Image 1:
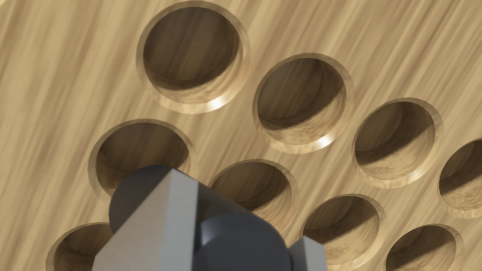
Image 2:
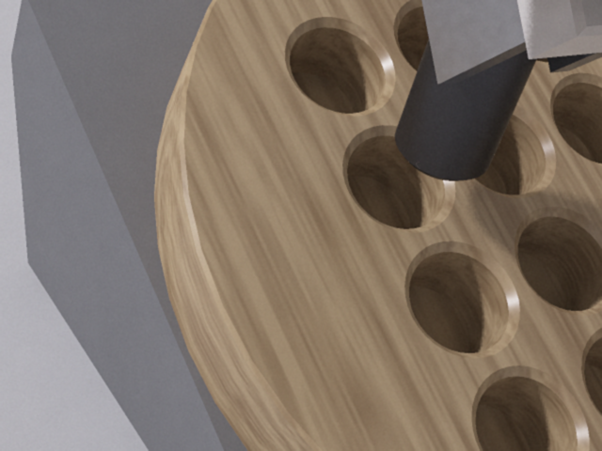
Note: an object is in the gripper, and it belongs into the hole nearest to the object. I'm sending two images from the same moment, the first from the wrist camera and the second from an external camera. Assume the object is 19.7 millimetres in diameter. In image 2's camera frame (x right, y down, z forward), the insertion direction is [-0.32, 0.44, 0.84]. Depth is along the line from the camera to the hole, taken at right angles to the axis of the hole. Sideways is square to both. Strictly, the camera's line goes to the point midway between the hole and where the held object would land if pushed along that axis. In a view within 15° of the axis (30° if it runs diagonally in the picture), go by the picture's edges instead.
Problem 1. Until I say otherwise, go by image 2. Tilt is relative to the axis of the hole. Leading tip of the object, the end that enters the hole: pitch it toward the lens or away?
Away

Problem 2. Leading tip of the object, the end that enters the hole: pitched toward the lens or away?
Toward the lens

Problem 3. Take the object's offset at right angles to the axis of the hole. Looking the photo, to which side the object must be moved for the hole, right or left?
Left

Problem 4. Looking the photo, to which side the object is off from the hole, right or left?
Right

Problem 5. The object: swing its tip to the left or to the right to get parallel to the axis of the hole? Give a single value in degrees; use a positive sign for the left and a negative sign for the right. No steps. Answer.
15

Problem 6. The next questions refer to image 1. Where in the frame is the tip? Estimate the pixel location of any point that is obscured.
(153, 208)

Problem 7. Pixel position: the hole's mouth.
(144, 169)

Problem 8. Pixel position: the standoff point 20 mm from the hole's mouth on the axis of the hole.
(149, 214)

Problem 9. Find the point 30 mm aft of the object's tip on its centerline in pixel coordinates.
(199, 251)

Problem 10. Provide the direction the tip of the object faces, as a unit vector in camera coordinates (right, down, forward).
[-0.40, -0.12, 0.91]

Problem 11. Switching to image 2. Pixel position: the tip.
(439, 154)

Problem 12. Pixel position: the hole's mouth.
(399, 177)

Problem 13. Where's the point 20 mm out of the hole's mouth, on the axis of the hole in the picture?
(441, 128)

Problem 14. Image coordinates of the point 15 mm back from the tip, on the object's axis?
(463, 94)

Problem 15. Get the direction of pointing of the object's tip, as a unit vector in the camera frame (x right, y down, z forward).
[-0.22, 0.72, 0.66]

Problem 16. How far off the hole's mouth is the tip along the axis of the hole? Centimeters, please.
1.26 cm

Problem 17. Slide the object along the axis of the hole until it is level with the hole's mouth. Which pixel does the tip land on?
(413, 184)

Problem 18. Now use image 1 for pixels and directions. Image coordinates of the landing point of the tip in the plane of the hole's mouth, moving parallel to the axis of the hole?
(150, 180)

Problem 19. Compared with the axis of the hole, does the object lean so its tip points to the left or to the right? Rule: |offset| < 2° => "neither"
Left

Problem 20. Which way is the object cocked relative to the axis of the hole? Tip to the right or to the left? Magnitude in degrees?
Left, 12°
